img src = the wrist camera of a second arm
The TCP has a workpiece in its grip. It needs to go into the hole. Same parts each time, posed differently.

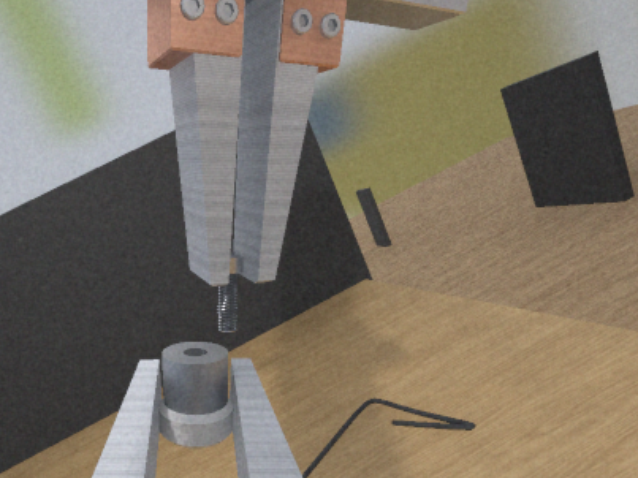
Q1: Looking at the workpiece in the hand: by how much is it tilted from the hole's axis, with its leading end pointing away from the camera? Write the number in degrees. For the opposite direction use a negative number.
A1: 0
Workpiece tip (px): [227, 329]
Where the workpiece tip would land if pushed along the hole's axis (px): [227, 333]

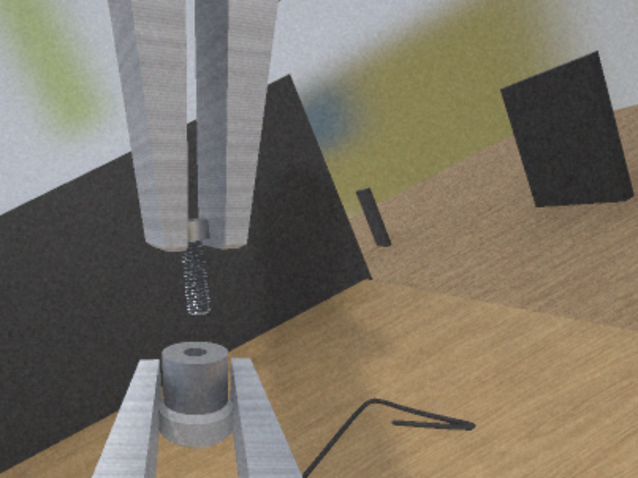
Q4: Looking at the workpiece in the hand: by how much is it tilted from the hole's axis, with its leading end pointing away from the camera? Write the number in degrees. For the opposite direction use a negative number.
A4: -2
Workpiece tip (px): [199, 312]
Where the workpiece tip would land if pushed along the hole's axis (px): [199, 357]

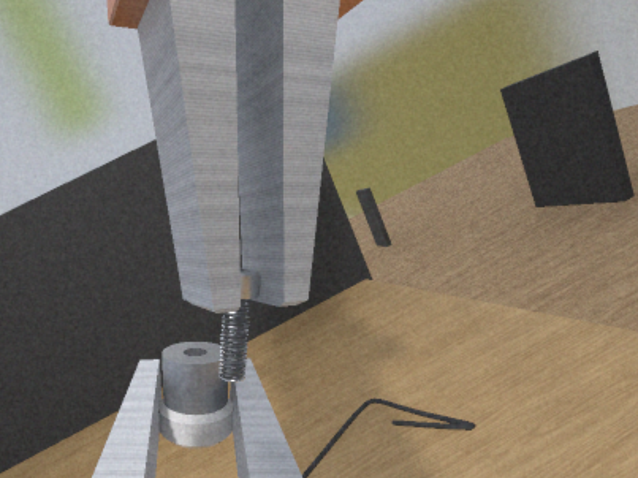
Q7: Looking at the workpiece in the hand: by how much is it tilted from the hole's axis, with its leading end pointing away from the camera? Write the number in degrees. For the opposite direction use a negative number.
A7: -2
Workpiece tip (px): [231, 377]
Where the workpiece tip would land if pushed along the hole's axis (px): [231, 387]

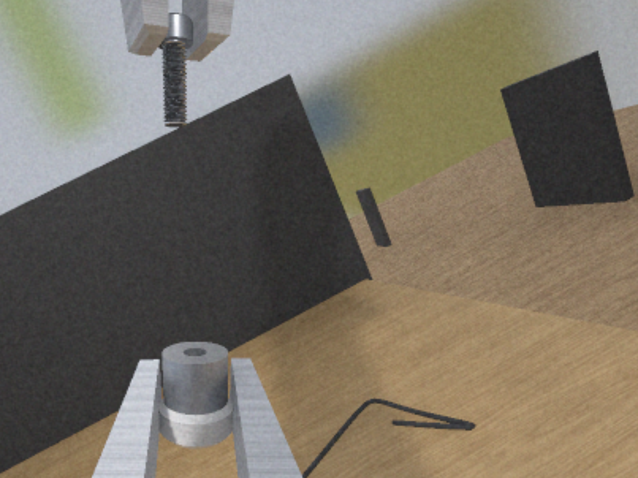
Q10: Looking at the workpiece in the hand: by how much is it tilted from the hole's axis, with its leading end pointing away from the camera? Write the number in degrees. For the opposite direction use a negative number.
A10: 0
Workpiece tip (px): [175, 125]
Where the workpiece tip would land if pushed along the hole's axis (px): [180, 347]

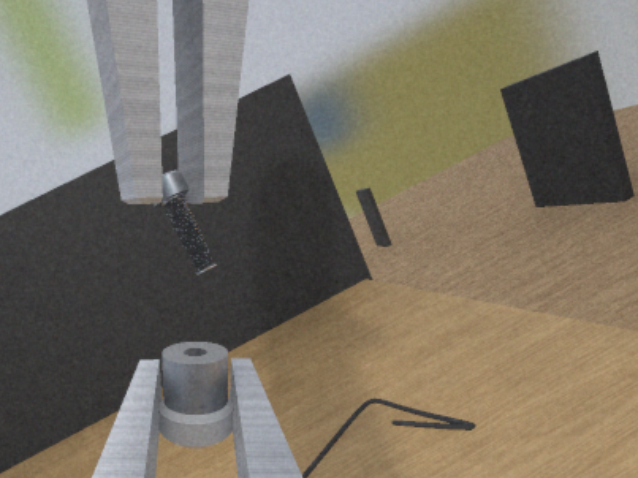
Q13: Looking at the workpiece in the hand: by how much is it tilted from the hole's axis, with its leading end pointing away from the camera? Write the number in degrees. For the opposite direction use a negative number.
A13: -8
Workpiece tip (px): [206, 270]
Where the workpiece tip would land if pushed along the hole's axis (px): [207, 365]

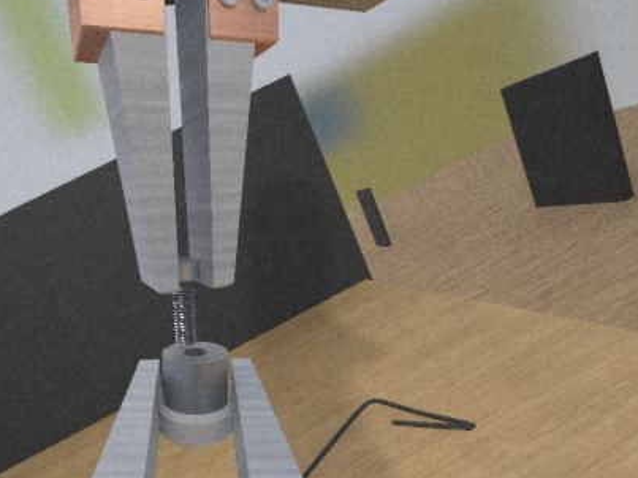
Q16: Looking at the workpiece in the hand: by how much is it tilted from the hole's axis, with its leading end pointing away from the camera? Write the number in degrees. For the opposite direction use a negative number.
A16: +1
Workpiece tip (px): [186, 343]
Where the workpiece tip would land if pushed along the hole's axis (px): [186, 348]

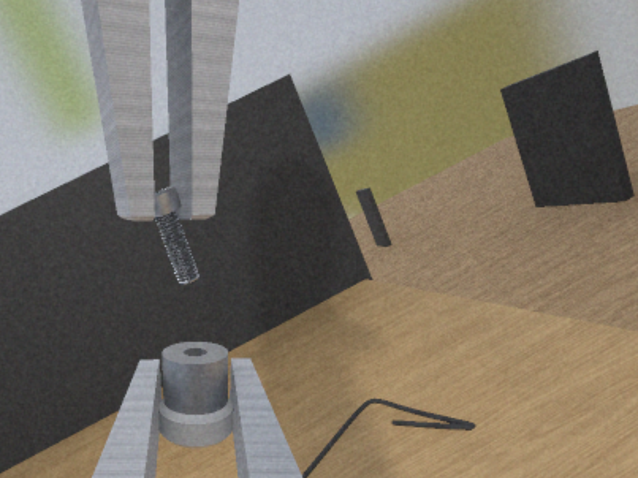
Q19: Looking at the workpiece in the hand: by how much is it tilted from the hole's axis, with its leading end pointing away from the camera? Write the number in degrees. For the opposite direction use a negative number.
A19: +6
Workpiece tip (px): [189, 279]
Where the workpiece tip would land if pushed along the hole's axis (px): [190, 352]

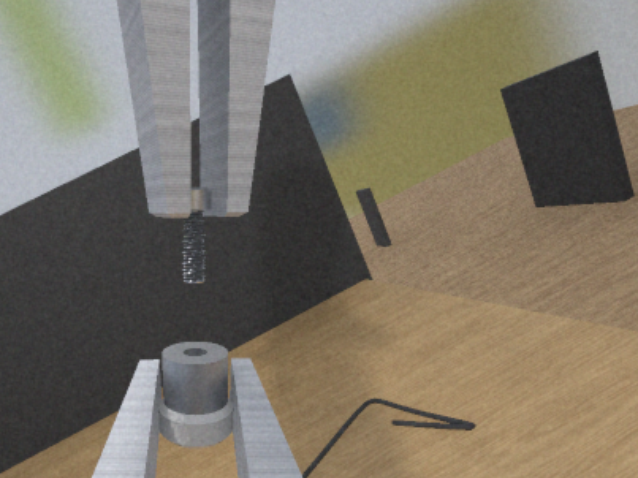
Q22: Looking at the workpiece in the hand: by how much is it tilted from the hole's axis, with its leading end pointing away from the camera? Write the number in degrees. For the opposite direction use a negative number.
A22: 0
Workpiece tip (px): [194, 281]
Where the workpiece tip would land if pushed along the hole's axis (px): [195, 352]
